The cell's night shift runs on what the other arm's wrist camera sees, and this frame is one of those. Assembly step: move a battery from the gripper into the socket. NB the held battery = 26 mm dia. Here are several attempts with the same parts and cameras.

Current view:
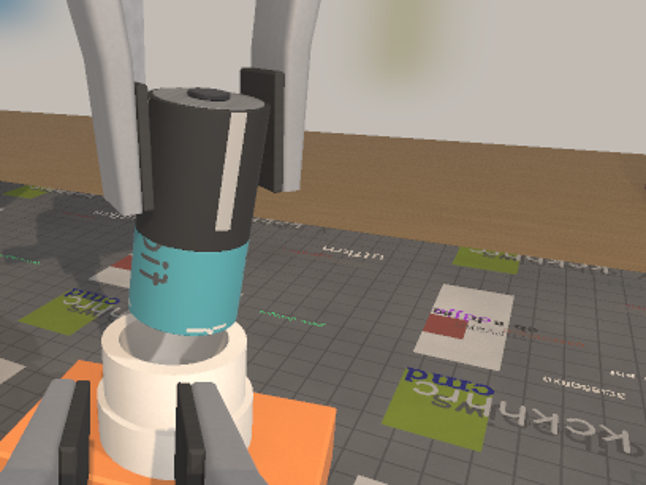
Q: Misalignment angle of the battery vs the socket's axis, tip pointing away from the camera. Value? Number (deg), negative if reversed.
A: +2

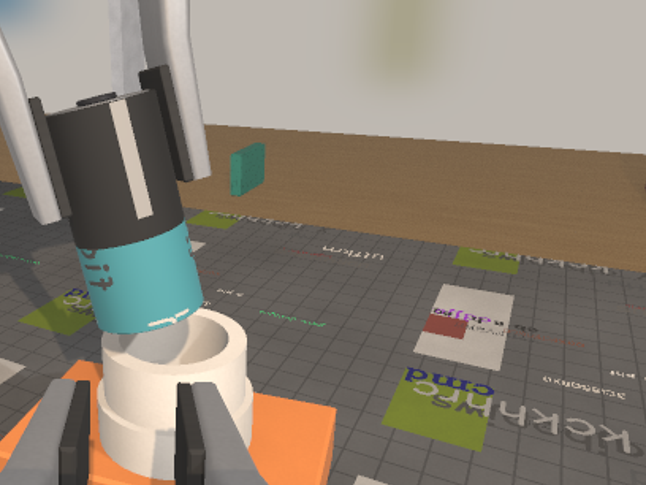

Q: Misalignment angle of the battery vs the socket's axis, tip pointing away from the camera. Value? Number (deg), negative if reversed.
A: -5

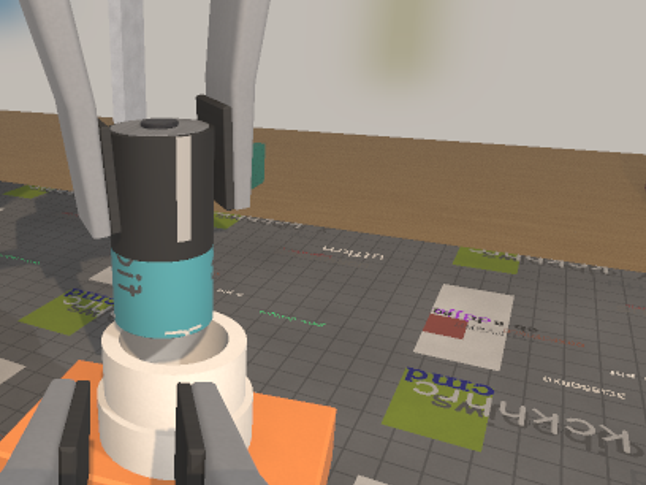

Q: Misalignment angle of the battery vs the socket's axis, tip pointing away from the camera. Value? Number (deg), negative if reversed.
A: 0

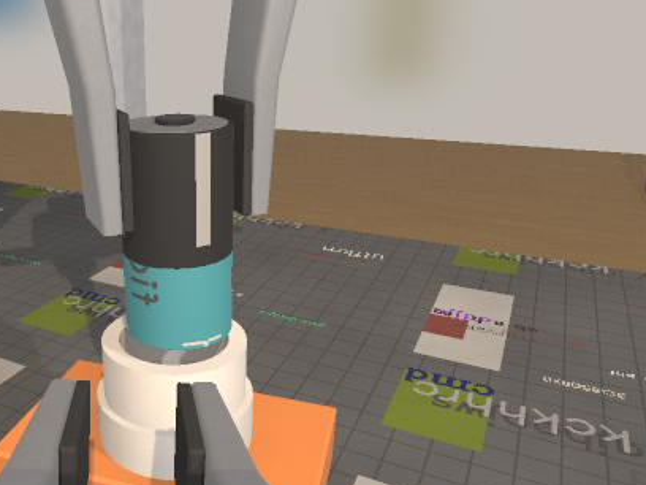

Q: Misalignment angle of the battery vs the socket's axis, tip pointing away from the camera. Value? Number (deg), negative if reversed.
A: 0

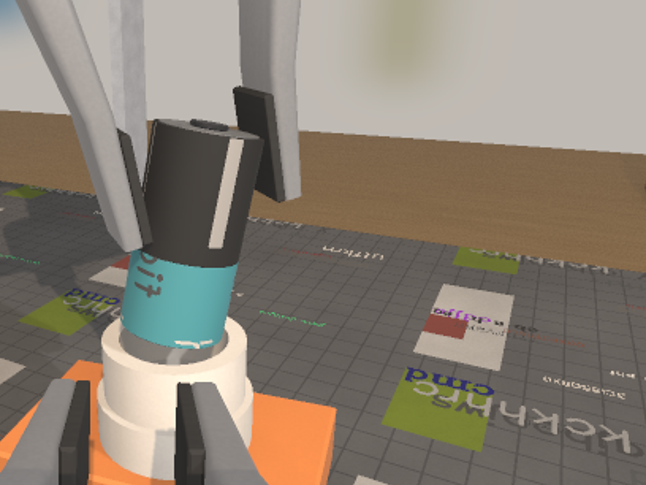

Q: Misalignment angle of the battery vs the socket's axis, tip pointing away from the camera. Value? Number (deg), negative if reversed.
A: -5

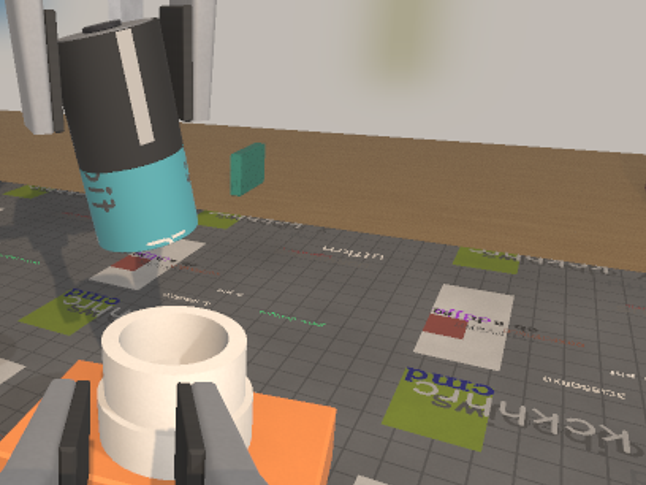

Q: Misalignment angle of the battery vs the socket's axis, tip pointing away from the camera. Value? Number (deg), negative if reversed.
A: +2

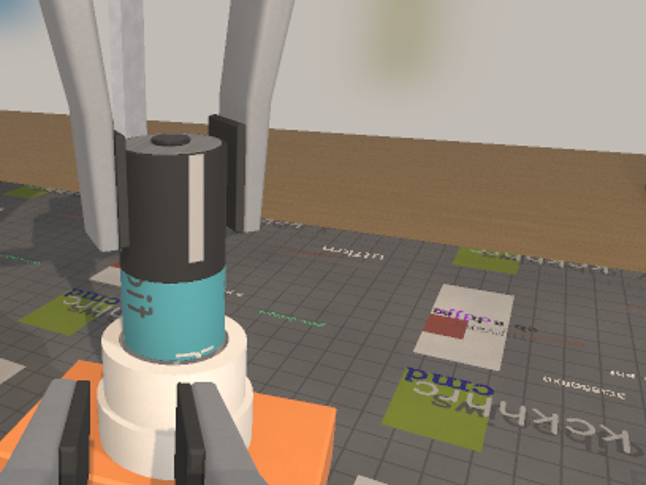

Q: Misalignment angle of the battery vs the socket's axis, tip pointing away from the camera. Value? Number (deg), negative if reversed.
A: 0

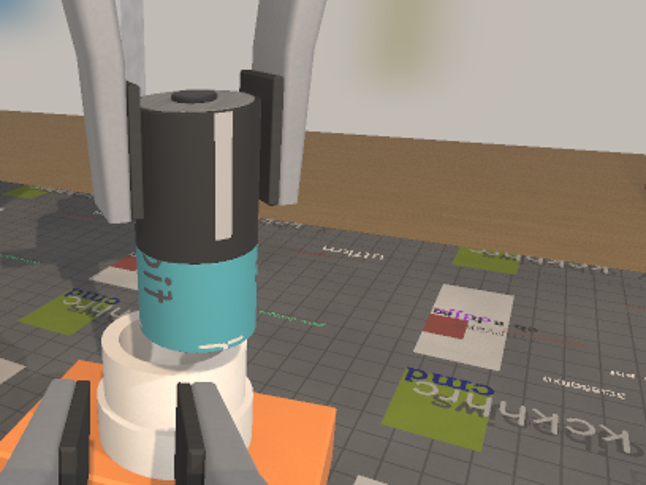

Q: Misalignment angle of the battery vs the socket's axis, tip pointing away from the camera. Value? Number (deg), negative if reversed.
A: +2
